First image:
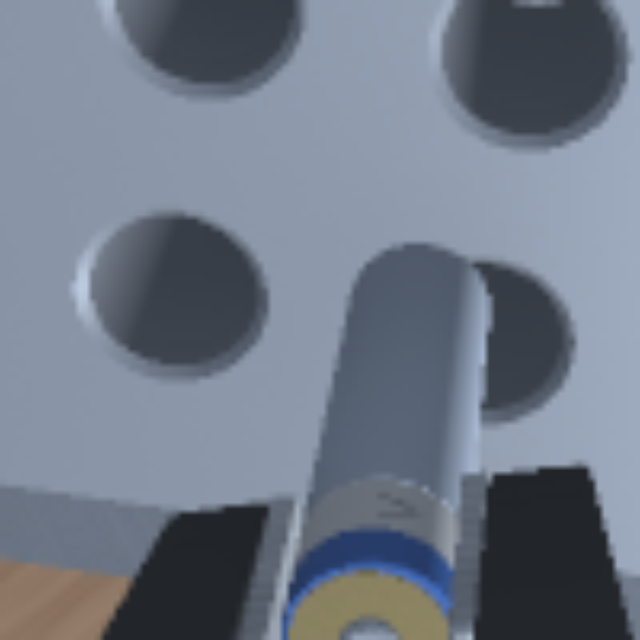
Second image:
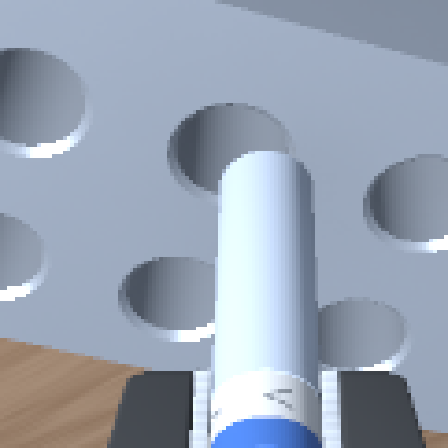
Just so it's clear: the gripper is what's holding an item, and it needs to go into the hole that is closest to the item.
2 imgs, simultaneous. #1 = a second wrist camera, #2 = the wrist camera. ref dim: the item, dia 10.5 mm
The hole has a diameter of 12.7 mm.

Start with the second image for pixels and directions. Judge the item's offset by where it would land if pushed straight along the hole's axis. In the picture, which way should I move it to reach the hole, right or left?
left

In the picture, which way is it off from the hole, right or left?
right

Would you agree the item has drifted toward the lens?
No

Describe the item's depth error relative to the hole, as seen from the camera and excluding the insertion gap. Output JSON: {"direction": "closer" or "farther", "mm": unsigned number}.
{"direction": "farther", "mm": 3.9}
